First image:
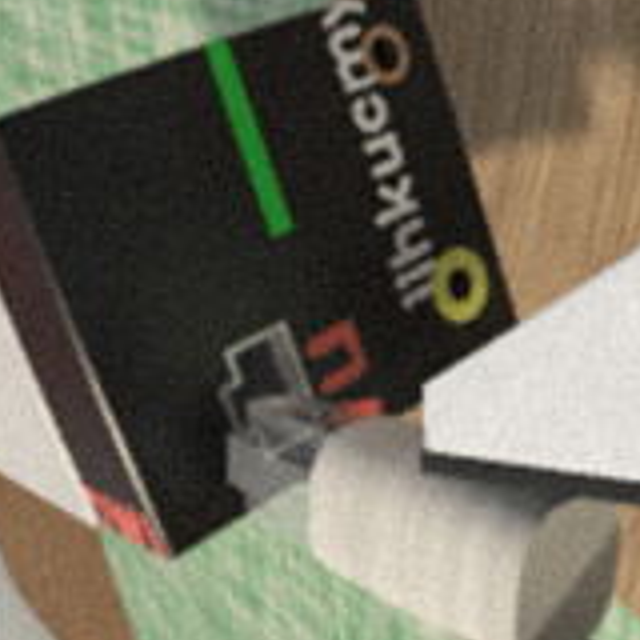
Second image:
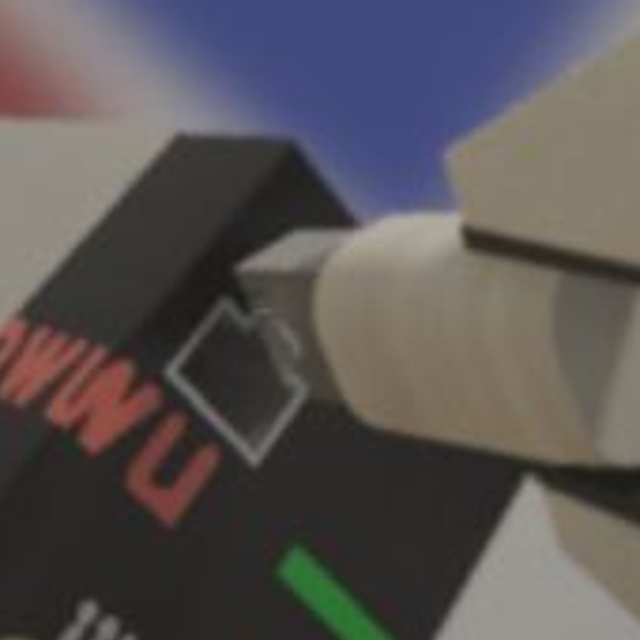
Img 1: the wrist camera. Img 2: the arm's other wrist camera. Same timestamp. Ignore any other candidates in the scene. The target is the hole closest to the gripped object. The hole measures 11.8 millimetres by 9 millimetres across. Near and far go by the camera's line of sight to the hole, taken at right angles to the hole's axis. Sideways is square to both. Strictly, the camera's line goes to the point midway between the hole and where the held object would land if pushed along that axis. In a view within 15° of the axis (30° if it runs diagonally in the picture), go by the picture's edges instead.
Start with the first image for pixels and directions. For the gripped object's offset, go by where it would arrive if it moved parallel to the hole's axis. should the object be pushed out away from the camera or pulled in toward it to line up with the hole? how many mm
pushed out away from the camera, 2.2 mm

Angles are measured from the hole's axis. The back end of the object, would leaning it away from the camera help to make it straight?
No

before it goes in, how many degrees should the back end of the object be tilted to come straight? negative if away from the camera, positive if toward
+5°

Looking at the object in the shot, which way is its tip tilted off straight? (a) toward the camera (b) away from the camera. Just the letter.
a

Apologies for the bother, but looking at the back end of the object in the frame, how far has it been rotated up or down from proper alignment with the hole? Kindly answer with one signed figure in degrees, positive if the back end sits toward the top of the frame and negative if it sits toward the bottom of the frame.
-7°

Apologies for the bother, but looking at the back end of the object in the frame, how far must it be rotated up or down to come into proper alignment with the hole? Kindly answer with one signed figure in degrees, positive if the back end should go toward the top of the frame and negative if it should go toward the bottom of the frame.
+7°

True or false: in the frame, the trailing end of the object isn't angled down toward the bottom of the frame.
False

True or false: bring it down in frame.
False

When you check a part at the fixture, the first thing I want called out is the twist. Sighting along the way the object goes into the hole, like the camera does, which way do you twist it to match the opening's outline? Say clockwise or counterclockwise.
counterclockwise

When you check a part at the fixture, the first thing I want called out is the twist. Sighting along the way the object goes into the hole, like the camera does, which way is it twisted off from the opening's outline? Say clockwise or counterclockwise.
clockwise

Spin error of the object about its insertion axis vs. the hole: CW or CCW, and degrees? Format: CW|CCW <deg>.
CW 21
